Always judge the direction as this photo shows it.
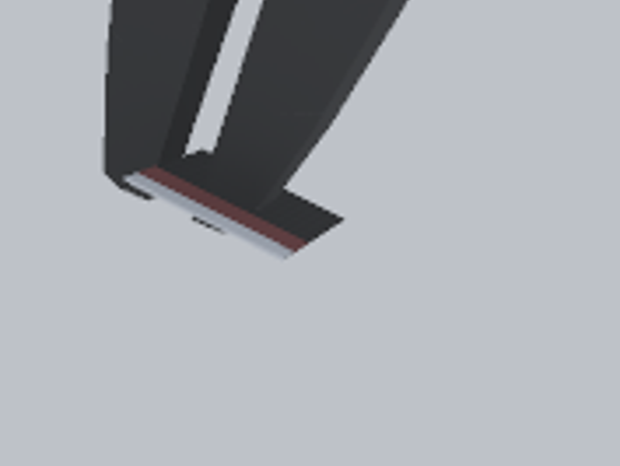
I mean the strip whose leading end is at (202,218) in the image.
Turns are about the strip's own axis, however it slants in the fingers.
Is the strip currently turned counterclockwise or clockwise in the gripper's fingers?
clockwise

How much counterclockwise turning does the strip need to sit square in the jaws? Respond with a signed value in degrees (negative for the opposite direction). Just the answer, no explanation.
3

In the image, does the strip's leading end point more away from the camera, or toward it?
toward
